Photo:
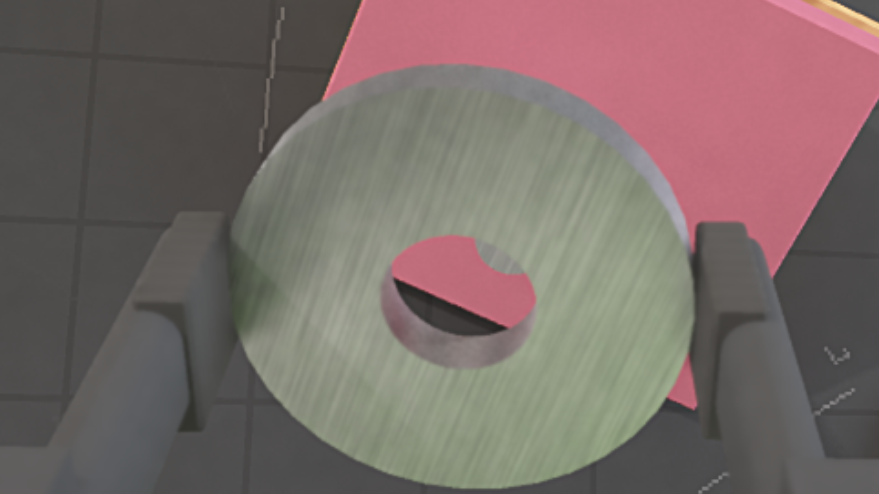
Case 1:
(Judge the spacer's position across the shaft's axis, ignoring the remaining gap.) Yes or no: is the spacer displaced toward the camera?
Yes
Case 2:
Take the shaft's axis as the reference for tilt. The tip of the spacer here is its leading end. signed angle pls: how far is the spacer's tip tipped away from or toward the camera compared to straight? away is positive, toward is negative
-4.4°
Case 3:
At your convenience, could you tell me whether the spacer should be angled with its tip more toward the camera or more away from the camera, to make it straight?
Away
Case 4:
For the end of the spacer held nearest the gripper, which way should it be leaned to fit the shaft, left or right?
left
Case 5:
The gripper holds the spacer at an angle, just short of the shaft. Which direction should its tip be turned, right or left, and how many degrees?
Right, 1.5 degrees
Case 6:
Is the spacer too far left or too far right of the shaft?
left
